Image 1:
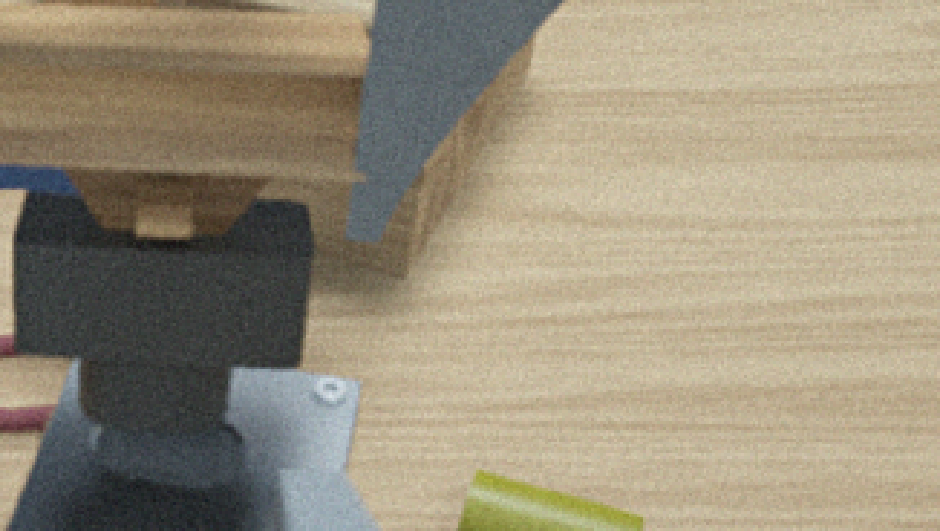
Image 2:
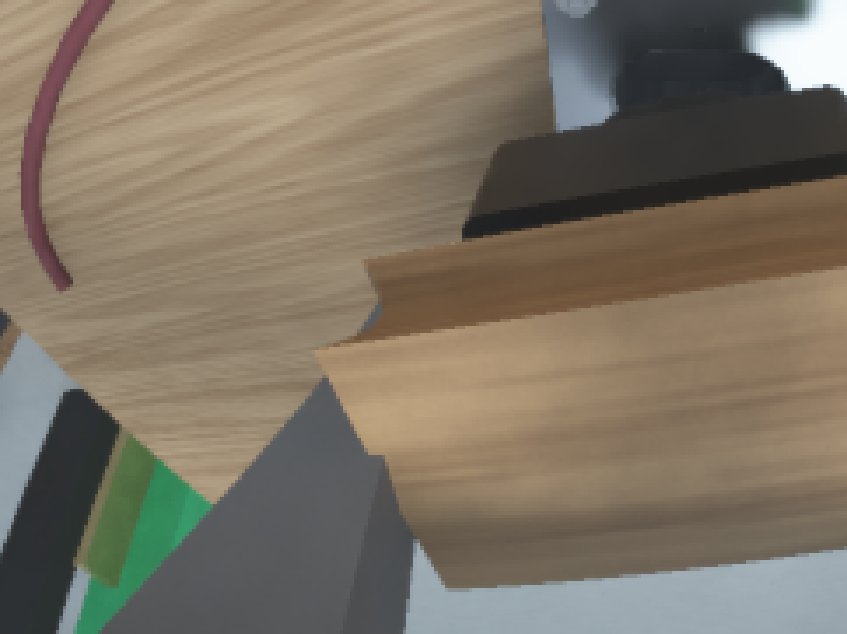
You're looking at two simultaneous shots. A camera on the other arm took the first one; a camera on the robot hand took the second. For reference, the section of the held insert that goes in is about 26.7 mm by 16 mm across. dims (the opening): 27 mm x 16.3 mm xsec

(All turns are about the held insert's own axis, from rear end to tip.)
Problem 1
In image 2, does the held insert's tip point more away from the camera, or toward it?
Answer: away
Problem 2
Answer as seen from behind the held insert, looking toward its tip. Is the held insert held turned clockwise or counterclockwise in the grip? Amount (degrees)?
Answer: 11° counterclockwise
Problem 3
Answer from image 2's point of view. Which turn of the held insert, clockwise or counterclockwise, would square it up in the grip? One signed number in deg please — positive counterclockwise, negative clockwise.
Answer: -11
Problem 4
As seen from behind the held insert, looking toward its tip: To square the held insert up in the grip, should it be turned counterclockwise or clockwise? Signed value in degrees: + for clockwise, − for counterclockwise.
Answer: 11
